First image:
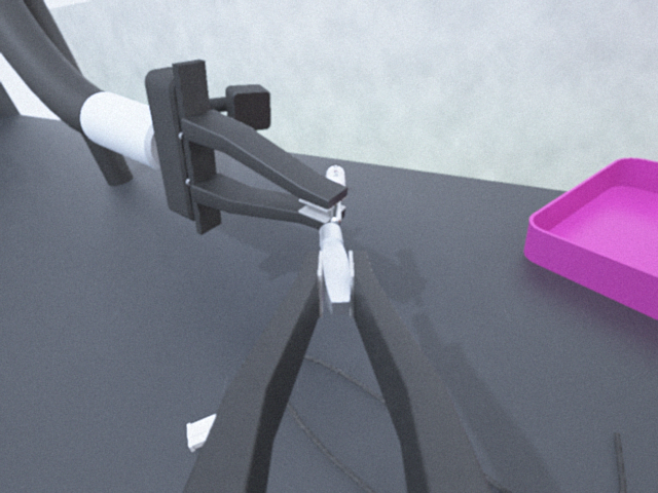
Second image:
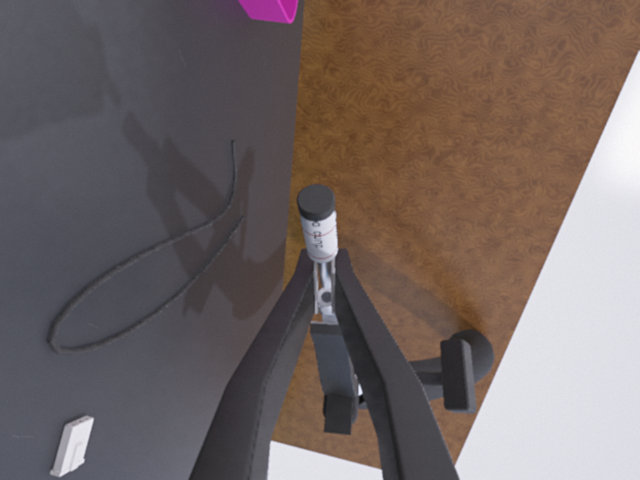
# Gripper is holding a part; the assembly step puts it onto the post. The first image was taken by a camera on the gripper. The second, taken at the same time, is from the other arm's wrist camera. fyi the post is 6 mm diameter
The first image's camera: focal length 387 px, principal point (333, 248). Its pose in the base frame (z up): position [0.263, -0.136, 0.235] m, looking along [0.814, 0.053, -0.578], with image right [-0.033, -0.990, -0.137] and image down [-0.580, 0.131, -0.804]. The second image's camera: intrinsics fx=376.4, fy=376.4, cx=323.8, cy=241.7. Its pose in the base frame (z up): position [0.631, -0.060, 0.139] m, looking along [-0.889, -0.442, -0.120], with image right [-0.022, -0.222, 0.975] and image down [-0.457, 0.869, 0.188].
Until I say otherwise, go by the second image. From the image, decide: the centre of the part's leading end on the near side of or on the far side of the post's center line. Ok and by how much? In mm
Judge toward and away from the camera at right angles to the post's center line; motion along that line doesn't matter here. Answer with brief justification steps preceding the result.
The second image: leading end at (327, 296), post at (326, 284)
The first image: leading end at (330, 232), post at (335, 223)
Let g be the gap along the axis, d the offset away from the second image's camera, and s the offset to the right in the second image
s ≈ -0.8 mm
In the second image it looks 6.6 mm out along the axis: 0.39 g - 0.92 d = 6.6
In the first image it looks 4.9 mm out along the axis: 0.49 g + 0.19 d - 0.85 s = 4.9
Solving: g = 9.8 mm, d = -3.0 mm
So: 3.0 mm to the near side
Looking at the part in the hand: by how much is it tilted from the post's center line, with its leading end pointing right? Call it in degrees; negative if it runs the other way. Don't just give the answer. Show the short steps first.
Leading end at (327, 296)
50 mm back along its center line: (334, 319)
If it were straight, that would be at (330, 324)
The difference has a component of 4.1 px right
At about 1.53 px/mm, that's 4.1 / 1.53 = 2.7 mm
Its tail end leans asin(2.7 / 50) = 3° that way, so its leading end points left
So: -3
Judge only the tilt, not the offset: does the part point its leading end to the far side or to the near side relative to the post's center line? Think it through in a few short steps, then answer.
Leading end at (327, 296)
50 mm back along its center line: (334, 319)
If it were straight, that would be at (330, 324)
The difference has a component of 4.9 px to the far side
At about 1.49 px/mm, that's 4.9 / 1.49 = 3.3 mm
Its tail end leans asin(3.3 / 50) = 4° that way, so its leading end points to the near side
So: Near side
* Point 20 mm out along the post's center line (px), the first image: (335, 242)
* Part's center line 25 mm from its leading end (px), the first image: (333, 256)
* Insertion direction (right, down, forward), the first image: [0.00, -0.55, 0.84]
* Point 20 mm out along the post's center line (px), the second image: (328, 298)
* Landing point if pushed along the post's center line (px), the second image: (326, 290)
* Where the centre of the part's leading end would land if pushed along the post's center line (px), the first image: (330, 223)
